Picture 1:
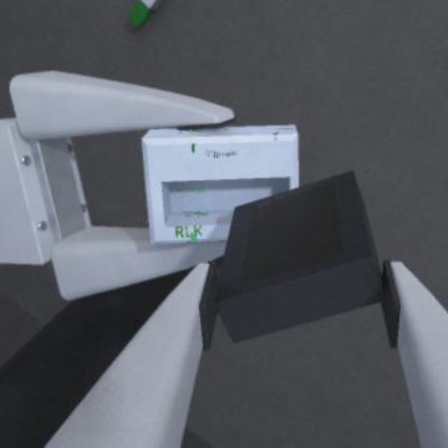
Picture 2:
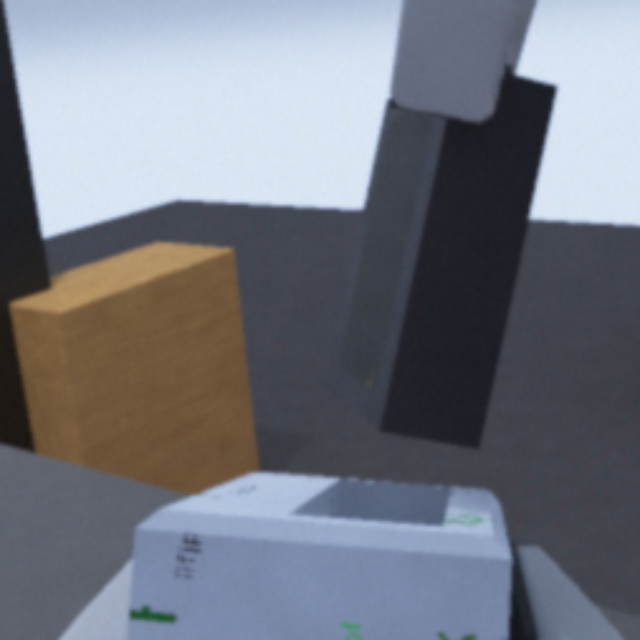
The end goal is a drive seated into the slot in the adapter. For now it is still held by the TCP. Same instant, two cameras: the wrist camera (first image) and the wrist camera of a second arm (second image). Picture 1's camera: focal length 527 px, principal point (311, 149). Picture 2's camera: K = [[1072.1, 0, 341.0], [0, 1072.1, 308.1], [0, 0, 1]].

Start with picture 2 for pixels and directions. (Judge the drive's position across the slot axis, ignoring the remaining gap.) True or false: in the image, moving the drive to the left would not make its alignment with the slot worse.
True
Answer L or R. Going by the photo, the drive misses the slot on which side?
R
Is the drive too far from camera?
Yes
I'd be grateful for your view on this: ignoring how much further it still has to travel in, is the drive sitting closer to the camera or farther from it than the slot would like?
farther
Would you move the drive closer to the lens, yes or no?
Yes
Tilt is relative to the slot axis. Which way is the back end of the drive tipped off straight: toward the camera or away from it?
The back end is tipped toward the camera.
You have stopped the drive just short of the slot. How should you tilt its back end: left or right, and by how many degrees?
Left, 9°
